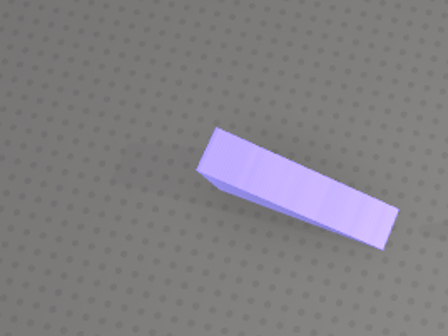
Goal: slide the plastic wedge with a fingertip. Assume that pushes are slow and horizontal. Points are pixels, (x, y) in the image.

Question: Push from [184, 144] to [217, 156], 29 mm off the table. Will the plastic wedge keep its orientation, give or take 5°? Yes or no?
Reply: Yes
